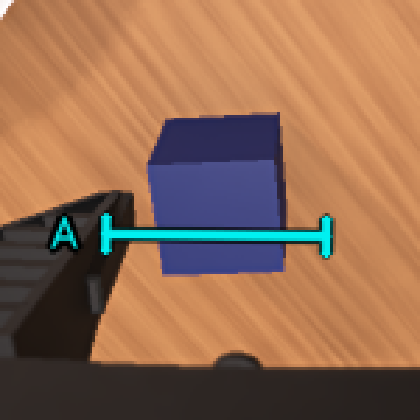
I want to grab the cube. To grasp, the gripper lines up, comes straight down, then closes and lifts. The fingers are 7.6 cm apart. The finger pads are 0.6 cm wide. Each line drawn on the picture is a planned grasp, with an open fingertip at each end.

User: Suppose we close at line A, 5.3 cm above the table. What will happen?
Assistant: The fingers miss it, and close on air.
